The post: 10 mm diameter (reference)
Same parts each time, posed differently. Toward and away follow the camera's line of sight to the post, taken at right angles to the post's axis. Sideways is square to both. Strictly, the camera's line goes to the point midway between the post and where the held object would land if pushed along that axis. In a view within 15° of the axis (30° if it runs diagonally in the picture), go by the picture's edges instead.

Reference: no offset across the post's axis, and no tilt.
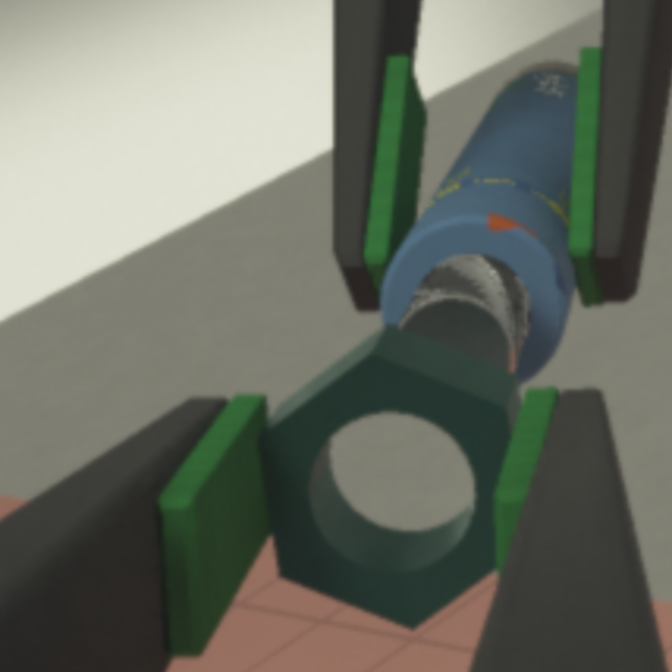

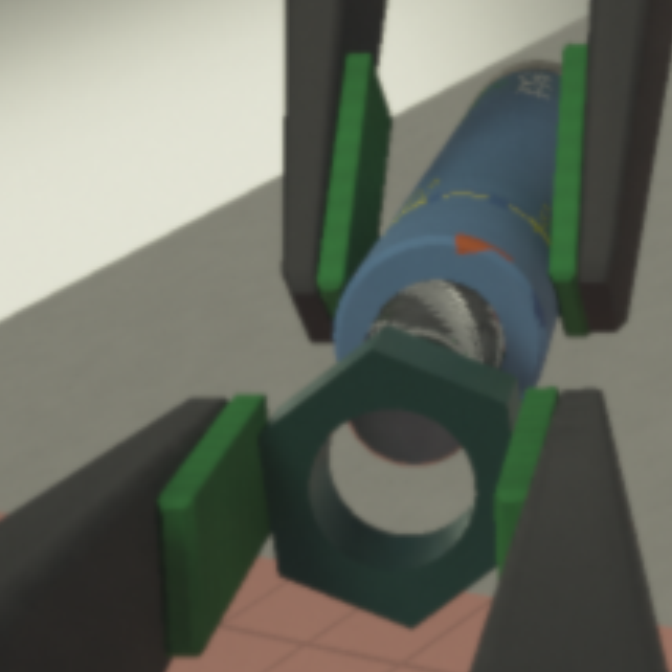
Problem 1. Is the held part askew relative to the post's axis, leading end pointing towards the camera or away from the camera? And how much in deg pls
2° away
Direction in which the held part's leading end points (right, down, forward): [-0.01, -0.12, 0.99]
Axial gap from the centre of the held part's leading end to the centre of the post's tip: 2 mm

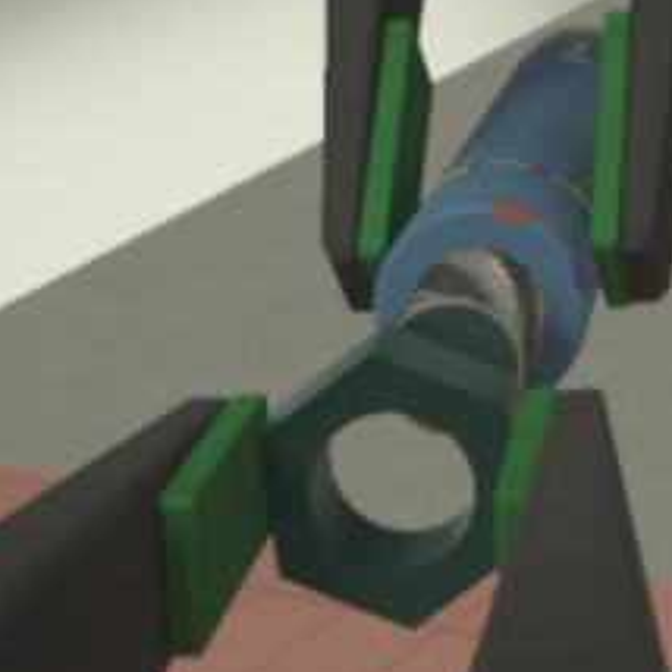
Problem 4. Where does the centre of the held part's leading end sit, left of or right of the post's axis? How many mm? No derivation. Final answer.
0 mm
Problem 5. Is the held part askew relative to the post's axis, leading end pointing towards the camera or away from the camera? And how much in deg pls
1° away
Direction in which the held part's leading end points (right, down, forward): [-0.01, -0.17, 0.99]
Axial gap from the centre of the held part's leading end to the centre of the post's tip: 1 mm

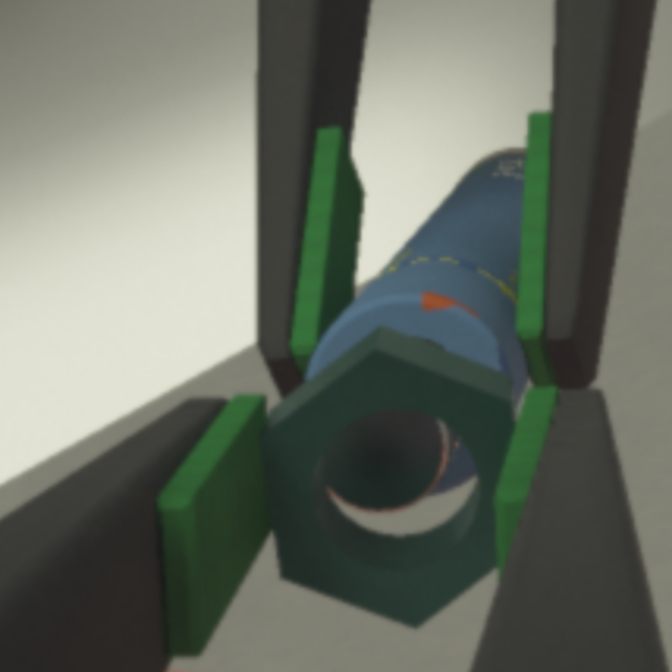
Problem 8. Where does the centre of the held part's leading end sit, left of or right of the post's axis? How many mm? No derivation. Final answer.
2 mm right
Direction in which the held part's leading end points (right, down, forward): [-0.10, -0.12, 0.99]
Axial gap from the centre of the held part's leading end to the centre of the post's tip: 5 mm

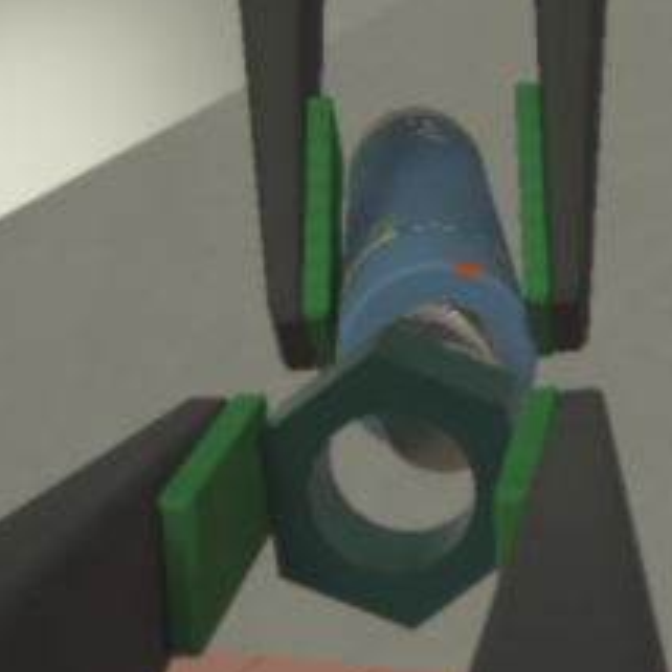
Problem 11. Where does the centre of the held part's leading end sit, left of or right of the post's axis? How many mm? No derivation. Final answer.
3 mm left
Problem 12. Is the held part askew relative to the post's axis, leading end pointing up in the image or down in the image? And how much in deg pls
1° up
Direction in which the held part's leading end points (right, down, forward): [-0.01, -0.17, 0.99]
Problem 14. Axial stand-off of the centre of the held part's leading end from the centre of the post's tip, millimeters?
Can't tell exactly when looking along the axis: probably 0 to 19 mm. A look from the side would settle it.

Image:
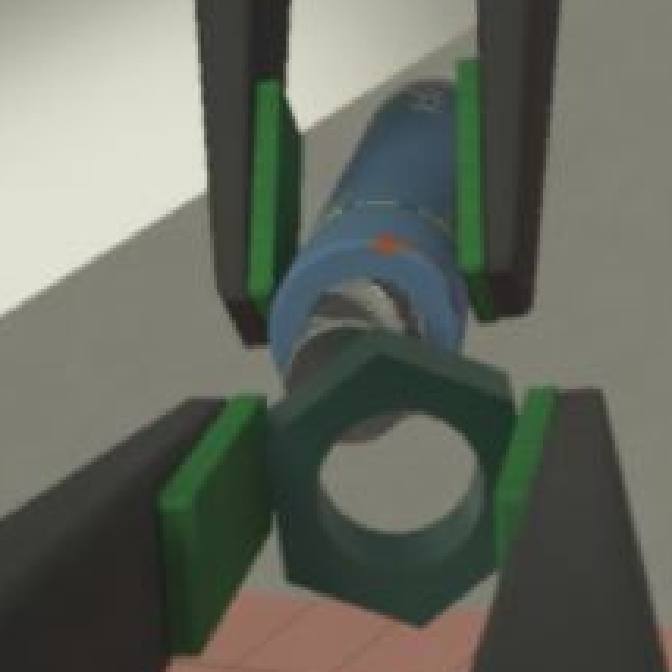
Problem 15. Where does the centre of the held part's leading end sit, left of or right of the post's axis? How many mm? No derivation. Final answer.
5 mm right
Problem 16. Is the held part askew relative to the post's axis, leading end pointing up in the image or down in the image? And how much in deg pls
0°
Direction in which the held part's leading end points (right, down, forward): [-0.16, -0.15, 0.98]
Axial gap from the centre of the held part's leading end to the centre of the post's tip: 21 mm

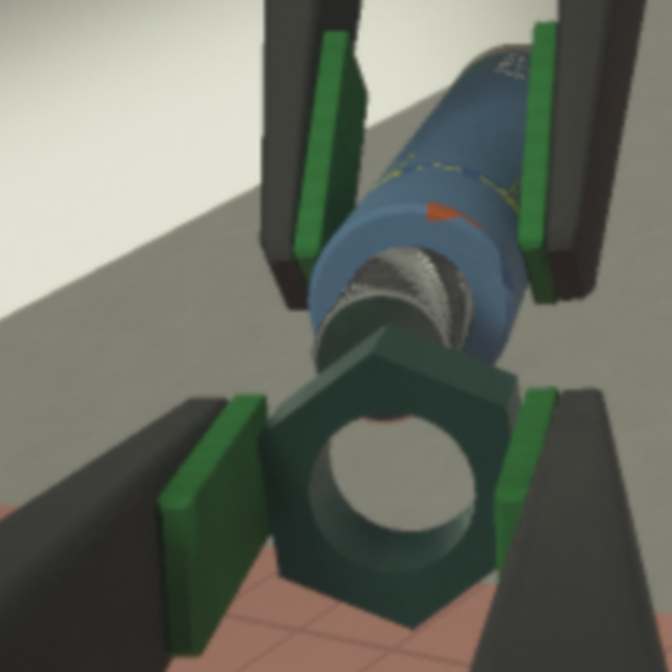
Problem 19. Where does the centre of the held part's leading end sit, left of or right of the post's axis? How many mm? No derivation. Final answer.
5 mm right
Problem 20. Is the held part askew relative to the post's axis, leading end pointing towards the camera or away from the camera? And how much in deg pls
0°
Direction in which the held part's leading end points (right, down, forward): [-0.01, -0.17, 0.99]
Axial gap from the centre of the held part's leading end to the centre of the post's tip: 9 mm

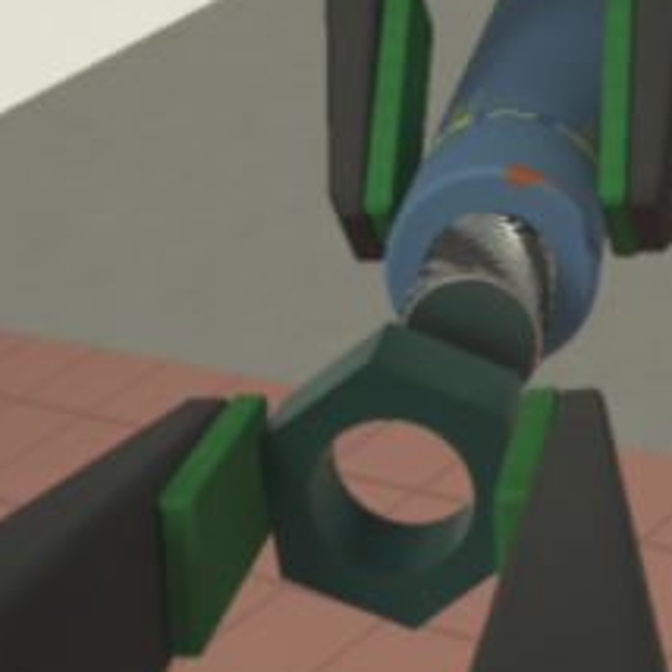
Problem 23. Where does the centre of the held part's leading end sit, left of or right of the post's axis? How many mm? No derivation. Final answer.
2 mm left
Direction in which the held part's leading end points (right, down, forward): [0.02, -0.25, 0.97]
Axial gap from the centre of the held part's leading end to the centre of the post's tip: 2 mm
